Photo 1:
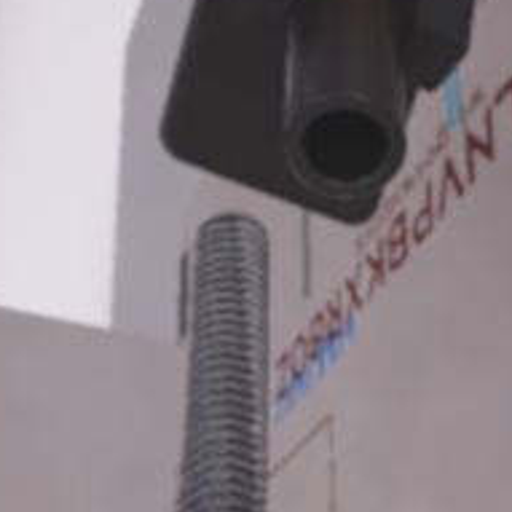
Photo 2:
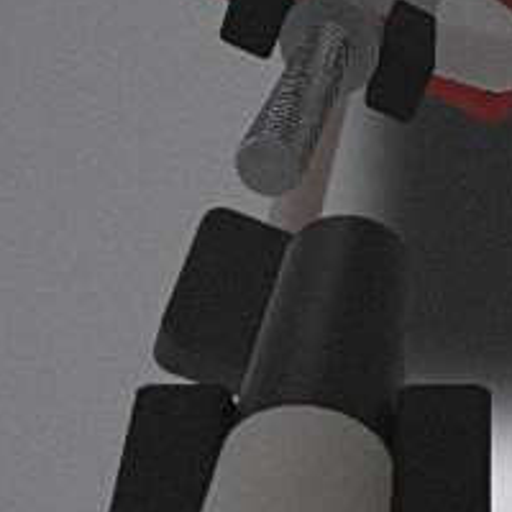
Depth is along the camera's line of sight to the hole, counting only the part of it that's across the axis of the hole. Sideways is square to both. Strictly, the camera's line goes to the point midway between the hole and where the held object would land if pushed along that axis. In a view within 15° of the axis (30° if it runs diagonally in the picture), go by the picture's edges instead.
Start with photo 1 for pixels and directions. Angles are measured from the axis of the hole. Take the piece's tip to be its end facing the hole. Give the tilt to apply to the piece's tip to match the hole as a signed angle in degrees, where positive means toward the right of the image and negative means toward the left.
+2°
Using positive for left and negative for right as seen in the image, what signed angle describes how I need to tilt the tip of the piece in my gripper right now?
-2°
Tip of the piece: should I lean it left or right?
Right.
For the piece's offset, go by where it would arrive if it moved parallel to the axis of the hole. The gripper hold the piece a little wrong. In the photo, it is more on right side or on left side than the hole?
Left side
